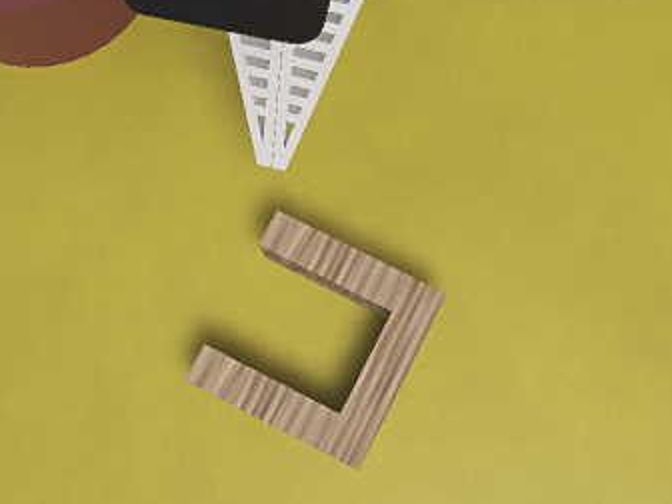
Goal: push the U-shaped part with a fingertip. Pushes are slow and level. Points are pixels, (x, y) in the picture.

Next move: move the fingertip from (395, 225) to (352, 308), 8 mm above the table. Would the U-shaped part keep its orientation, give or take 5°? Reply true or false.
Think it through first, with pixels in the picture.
In the picture, it goes mostly down.
The center of mass is at (333, 348).
The push's line passes through the center of mass.
Pushing down, through the center of mass, slides it with almost no turn.
Answer: true
